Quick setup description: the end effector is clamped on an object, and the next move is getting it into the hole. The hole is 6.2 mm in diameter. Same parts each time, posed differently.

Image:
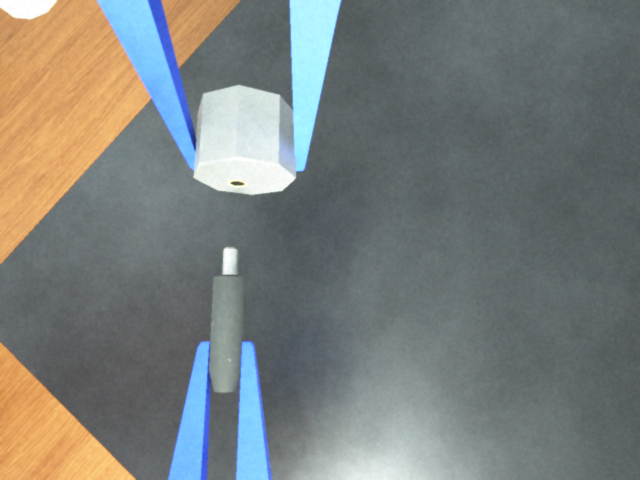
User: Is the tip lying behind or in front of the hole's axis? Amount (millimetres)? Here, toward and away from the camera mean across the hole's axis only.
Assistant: 6.7 mm in front
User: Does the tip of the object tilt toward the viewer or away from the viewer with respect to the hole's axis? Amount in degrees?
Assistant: 0°
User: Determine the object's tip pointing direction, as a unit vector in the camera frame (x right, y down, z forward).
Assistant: [0.00, -0.98, 0.20]

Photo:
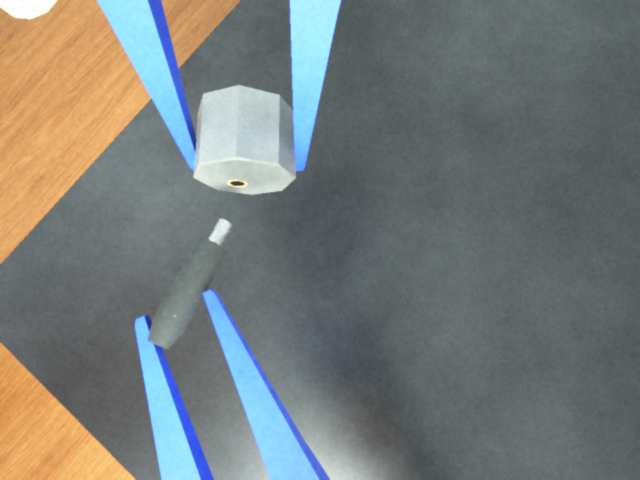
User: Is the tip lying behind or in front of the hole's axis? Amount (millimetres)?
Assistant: 3.6 mm in front
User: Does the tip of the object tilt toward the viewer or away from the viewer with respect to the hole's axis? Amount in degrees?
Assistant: 4° away
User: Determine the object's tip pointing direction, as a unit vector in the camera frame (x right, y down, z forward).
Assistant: [0.39, -0.86, 0.33]

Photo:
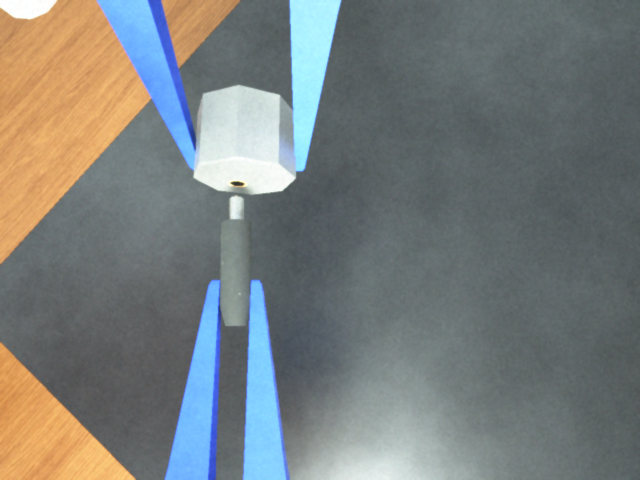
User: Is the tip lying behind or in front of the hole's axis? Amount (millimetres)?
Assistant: 0.2 mm in front
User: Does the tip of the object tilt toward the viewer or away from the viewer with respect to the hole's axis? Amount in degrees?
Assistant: 5° away
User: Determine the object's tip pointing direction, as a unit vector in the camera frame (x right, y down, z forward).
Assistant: [-0.05, -0.96, 0.27]

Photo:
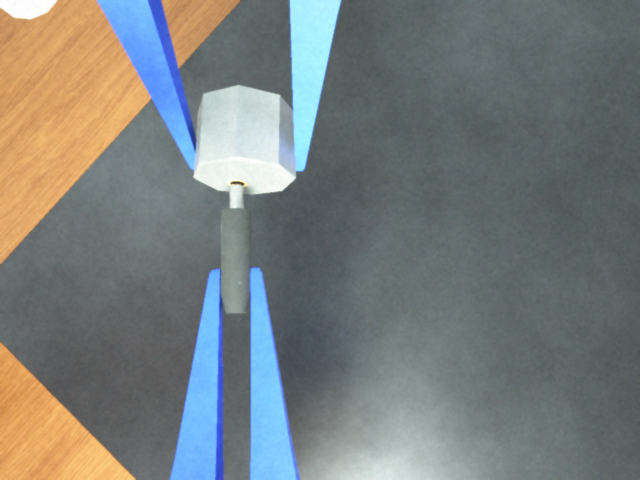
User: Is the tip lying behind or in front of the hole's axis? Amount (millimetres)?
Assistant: 1.6 mm in front
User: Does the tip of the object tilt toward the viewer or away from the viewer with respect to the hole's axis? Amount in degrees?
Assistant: 1° away
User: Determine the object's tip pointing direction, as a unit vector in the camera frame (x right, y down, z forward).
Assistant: [-0.05, -0.98, 0.21]

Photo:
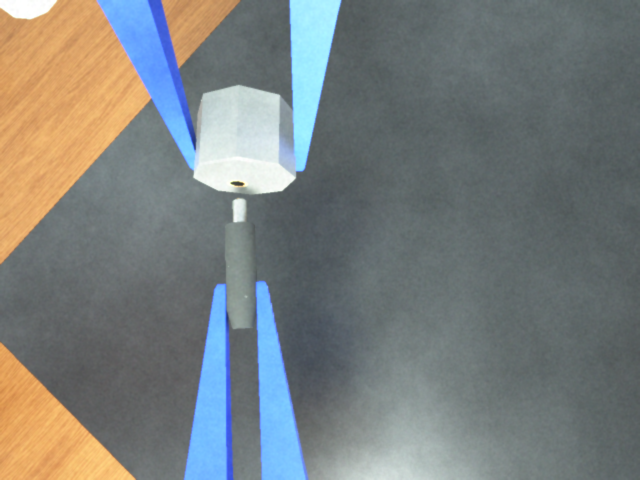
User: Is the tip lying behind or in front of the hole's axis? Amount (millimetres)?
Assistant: 0.4 mm in front
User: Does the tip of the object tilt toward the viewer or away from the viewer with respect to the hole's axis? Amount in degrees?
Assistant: 4° away
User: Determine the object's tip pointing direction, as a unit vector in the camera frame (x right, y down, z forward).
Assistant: [-0.08, -0.96, 0.26]

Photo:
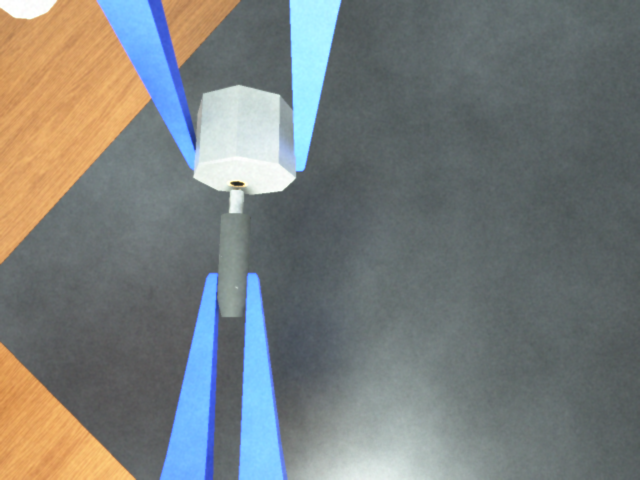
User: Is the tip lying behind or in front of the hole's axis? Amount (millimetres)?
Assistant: 0.0 mm
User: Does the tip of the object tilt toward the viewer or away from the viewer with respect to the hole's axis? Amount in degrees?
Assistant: 0°
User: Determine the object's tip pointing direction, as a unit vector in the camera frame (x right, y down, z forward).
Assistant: [0.00, -0.98, 0.20]

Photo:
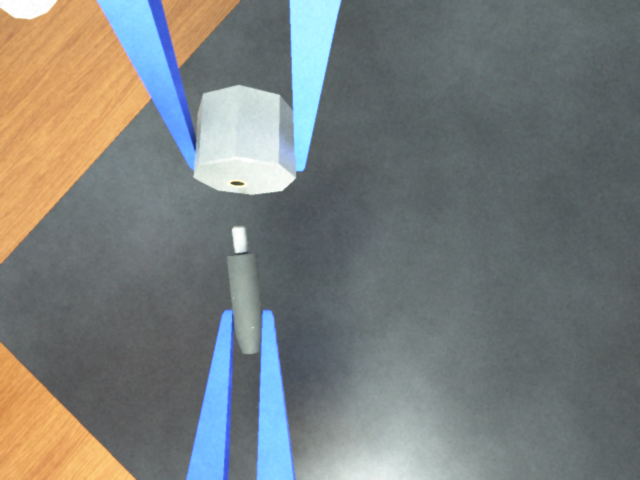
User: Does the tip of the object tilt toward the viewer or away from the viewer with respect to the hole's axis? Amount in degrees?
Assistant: 13° toward
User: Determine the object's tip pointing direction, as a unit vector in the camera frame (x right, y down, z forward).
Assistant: [-0.09, -0.99, -0.05]

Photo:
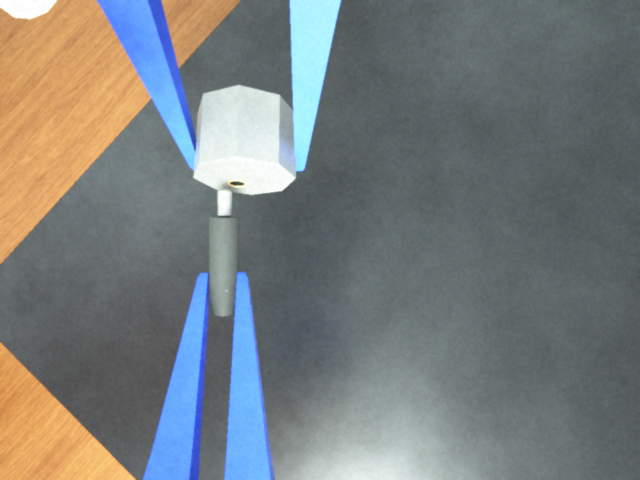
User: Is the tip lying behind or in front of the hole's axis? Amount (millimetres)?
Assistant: 2.2 mm in front
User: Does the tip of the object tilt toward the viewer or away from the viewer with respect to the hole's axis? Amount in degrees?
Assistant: 17° toward
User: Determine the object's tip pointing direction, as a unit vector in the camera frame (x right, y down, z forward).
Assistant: [0.03, -0.99, -0.10]
